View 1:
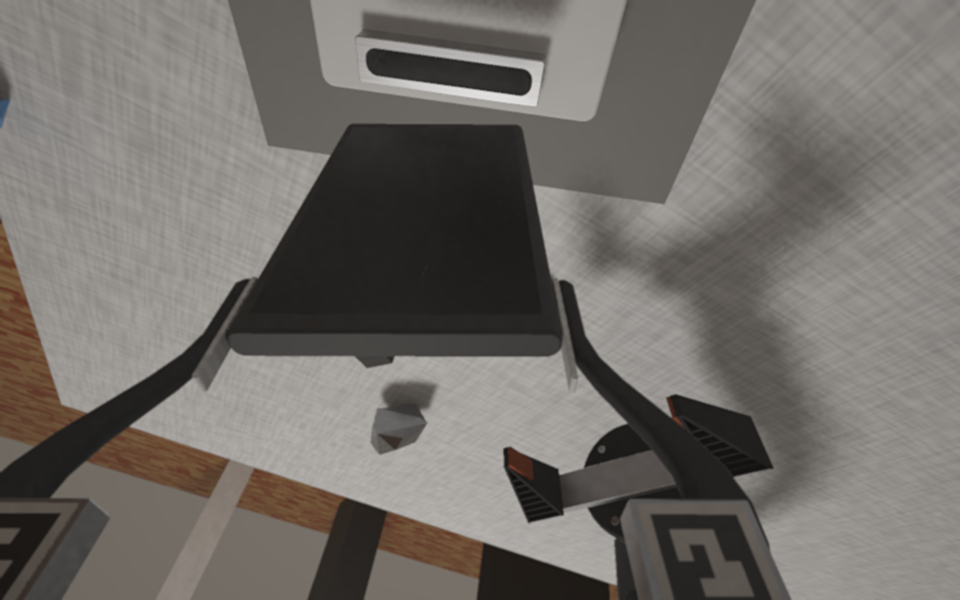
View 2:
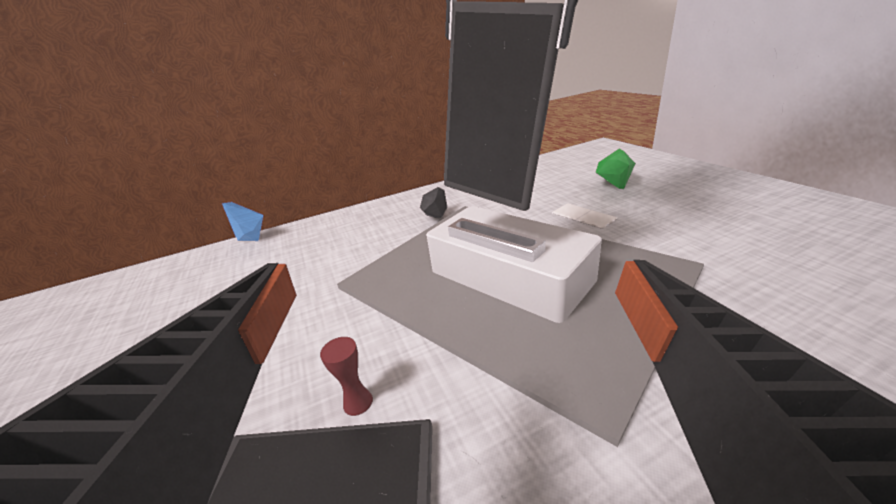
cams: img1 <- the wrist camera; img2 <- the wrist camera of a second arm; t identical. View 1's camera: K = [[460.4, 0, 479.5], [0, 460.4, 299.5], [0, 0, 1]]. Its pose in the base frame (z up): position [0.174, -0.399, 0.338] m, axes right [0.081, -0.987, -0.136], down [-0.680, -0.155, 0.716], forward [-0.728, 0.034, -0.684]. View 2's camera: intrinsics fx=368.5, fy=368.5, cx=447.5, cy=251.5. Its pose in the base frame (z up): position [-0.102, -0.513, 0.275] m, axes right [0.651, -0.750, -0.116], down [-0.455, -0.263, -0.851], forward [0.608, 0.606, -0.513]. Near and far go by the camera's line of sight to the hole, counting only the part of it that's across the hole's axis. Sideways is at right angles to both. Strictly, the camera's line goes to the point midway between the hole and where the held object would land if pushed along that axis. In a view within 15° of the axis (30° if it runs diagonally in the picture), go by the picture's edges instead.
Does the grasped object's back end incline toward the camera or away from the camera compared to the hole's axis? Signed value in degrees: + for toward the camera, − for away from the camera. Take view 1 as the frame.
+9

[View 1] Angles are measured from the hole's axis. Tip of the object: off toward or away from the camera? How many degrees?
Away, 9°

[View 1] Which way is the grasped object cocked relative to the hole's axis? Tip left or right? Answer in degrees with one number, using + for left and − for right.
+4

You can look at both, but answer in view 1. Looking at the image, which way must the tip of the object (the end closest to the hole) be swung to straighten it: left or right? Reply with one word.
right

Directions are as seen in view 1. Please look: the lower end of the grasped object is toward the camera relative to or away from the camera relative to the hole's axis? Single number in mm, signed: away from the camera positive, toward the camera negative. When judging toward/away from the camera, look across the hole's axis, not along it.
+9

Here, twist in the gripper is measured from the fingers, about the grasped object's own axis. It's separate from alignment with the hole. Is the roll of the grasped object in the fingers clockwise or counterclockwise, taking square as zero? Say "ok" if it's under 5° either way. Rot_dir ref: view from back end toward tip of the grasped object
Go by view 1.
ok

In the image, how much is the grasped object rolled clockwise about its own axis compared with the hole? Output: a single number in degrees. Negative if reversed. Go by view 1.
-5

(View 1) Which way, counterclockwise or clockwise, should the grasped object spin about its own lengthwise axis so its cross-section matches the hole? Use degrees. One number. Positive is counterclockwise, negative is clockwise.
-5
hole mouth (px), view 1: [448, 72]
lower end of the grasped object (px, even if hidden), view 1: [435, 133]
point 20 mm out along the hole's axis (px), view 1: [438, 91]
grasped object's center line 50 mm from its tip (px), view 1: [423, 196]
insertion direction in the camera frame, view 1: [0.14, -0.72, 0.68]
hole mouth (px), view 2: [493, 232]
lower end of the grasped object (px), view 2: [484, 196]
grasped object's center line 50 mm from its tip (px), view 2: [492, 121]
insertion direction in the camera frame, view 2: [0.12, 0.85, 0.51]
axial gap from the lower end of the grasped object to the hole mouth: 34 mm
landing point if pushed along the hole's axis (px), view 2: [487, 238]
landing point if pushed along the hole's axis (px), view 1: [450, 97]

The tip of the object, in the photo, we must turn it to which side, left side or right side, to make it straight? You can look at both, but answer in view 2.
right

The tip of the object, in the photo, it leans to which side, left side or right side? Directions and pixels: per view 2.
left

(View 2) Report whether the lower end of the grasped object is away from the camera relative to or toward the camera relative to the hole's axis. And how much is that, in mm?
toward, 9 mm

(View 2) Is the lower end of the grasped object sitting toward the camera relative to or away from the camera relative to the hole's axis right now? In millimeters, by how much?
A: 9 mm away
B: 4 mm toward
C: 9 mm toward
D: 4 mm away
C
